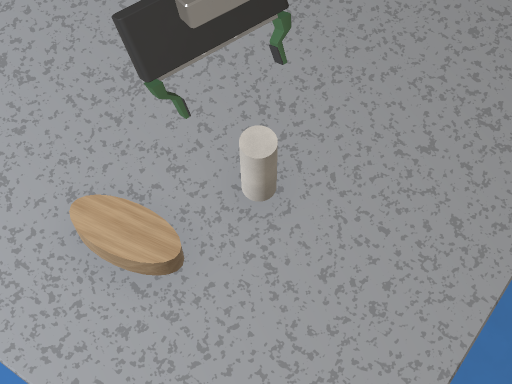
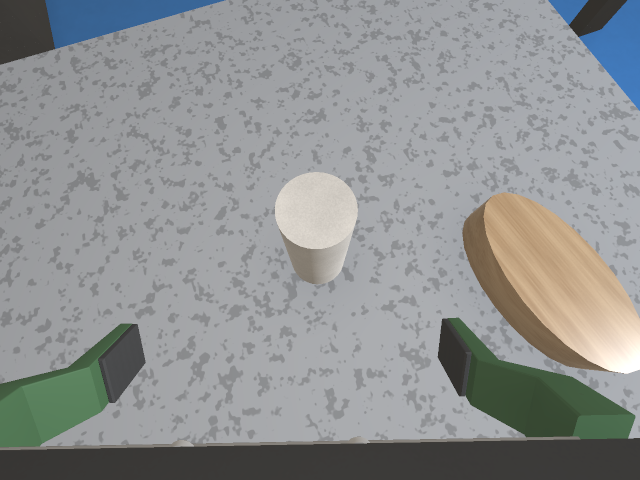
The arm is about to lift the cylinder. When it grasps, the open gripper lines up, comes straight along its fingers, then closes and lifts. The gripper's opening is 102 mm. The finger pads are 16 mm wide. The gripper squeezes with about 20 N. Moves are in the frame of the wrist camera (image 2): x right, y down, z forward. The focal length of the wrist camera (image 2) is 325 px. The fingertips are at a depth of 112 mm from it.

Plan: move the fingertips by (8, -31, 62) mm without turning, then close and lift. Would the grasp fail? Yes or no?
No

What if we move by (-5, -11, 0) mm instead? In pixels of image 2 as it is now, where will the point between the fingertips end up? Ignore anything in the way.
(276, 308)

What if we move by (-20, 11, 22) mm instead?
(247, 351)

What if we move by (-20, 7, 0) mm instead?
(233, 361)

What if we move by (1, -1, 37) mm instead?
(301, 312)
